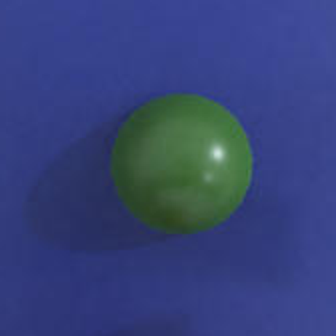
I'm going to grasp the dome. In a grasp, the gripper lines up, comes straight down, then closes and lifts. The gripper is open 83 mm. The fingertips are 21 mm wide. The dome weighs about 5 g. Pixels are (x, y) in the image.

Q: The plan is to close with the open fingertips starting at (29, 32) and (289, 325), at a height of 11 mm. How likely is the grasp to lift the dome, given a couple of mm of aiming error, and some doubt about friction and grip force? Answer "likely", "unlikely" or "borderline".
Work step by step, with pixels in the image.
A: Way in: clear.
The fingers overlap it by 5 mm from their tips.
They meet a corner or a slope.
That's too steep for friction to hold.
Answer: unlikely
